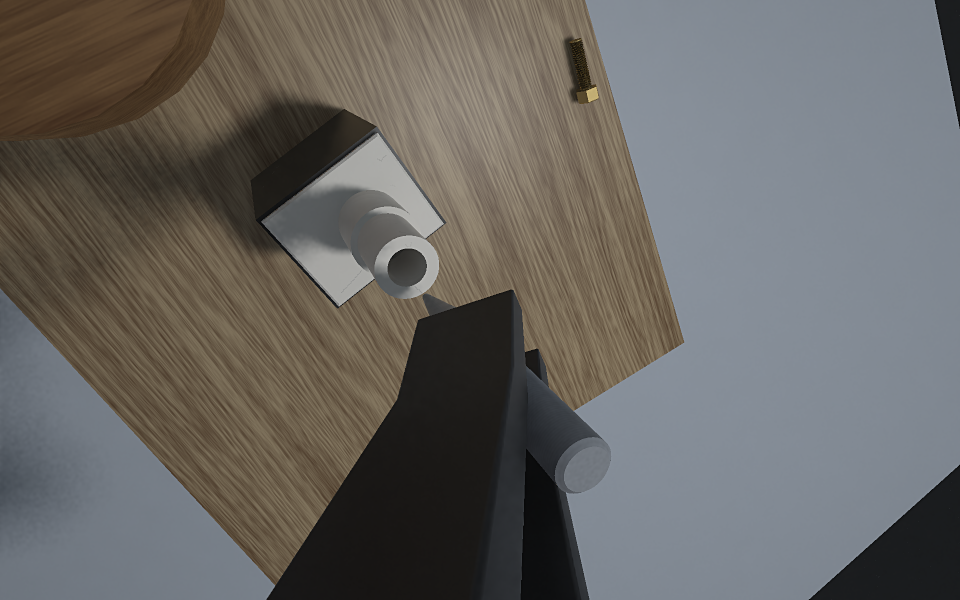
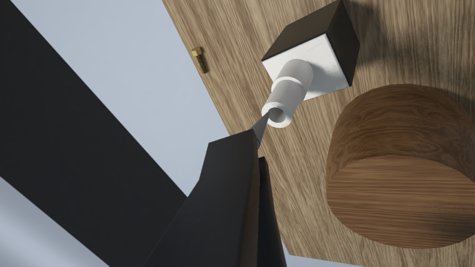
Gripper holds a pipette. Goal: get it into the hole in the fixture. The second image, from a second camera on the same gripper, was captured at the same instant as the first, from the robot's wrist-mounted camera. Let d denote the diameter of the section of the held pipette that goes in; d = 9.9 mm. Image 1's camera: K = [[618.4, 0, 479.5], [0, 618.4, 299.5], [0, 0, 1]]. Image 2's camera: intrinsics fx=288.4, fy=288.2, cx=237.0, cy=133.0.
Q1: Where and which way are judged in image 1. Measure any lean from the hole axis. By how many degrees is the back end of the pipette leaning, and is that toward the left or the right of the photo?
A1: 3°, toward the right.
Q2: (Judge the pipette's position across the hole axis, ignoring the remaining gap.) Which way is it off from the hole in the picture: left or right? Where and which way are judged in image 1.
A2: Right
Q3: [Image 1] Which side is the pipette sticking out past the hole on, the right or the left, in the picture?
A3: right
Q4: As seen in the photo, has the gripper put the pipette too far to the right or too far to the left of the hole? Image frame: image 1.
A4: It has put it too far to the right.
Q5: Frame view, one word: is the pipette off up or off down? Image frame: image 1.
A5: down
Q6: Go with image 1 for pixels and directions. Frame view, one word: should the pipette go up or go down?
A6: up
